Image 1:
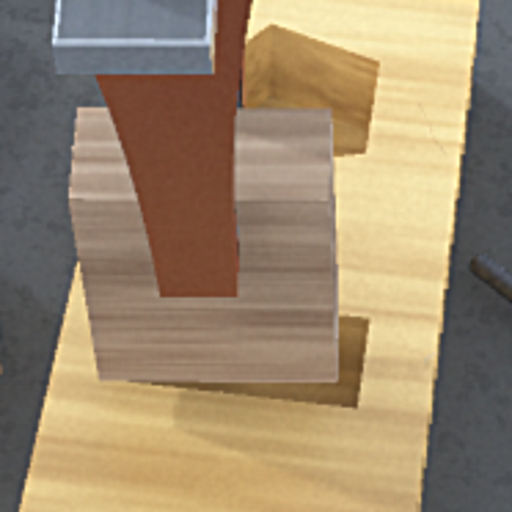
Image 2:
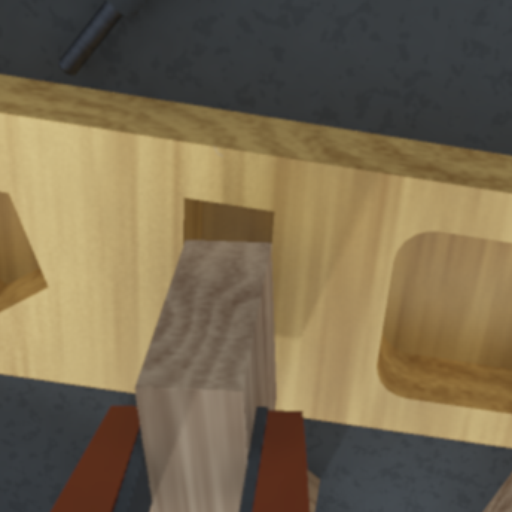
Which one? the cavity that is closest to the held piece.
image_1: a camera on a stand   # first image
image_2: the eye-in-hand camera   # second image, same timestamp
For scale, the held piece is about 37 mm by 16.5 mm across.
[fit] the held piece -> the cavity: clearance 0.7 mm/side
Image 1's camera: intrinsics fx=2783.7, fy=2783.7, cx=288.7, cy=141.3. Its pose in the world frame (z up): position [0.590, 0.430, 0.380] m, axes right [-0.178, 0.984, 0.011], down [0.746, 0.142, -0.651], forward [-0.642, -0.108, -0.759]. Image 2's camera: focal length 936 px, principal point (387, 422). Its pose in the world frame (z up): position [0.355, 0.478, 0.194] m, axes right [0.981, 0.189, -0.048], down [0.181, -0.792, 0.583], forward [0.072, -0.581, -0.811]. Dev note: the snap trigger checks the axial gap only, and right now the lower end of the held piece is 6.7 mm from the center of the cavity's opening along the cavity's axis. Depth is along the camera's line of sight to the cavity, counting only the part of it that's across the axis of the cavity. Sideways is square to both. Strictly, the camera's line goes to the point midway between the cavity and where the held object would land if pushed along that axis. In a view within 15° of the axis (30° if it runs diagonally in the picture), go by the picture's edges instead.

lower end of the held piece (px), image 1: (220, 337)
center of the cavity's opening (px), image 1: (244, 349)
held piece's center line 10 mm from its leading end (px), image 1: (216, 302)
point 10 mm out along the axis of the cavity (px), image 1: (244, 311)
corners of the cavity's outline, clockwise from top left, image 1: (135, 291), (370, 318), (357, 408), (116, 380)
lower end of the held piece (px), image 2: (234, 322)
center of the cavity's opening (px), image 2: (225, 290)
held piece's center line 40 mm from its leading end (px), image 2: (205, 448)
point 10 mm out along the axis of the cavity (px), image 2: (215, 314)
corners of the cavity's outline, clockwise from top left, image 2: (183, 197), (274, 211), (261, 373), (181, 361)
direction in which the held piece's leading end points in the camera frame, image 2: [-0.01, -0.62, 0.78]
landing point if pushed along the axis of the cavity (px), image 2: (239, 307)
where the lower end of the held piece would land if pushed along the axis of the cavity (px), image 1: (220, 362)
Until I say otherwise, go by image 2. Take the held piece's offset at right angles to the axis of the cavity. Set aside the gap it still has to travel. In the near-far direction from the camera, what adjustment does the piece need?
Move it nearer the camera.
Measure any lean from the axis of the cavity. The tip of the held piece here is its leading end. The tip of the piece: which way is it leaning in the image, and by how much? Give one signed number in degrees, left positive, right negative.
4°
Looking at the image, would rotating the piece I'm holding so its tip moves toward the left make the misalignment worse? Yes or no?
Yes
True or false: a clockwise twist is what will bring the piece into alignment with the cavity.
True
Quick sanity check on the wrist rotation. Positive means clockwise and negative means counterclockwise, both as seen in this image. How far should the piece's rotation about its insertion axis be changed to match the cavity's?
6°
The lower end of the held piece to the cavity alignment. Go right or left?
left
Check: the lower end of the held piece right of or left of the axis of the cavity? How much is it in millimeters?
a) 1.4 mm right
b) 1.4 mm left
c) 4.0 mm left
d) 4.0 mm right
d
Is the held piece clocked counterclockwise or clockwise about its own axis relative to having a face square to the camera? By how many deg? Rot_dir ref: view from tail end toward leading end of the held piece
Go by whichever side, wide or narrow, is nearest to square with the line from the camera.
counterclockwise, 14°
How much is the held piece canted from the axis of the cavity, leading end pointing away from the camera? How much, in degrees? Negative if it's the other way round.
-1
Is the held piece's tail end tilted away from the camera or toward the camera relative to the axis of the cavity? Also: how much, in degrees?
away, 1°
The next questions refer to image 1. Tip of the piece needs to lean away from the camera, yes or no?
No
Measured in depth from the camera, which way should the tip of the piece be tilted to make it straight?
Toward the camera
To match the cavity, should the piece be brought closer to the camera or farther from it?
Farther
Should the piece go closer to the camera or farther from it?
Farther
